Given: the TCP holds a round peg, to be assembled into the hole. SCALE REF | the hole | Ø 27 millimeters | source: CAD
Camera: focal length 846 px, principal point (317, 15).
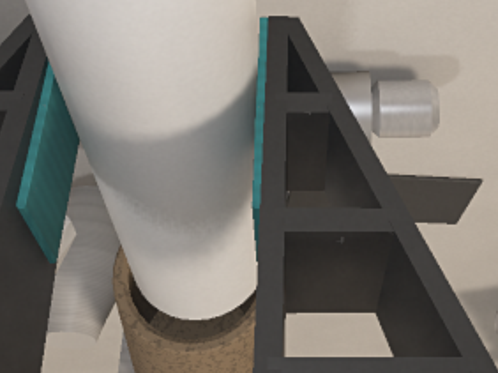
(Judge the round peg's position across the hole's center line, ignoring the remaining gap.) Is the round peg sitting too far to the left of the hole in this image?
No
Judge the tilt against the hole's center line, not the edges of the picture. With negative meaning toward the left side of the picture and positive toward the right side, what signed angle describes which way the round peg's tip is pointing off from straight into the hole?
+4°
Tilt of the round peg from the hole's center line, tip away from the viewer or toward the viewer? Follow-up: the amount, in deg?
Toward, 1°
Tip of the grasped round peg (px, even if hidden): (201, 255)
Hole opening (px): (195, 269)
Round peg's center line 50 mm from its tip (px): (173, 124)
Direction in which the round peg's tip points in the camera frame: [-0.02, 0.62, 0.79]
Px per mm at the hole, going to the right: 5.0
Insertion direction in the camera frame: [-0.10, 0.61, 0.79]
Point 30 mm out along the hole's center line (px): (192, 206)
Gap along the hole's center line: 6.9 mm
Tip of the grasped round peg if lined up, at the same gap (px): (194, 256)
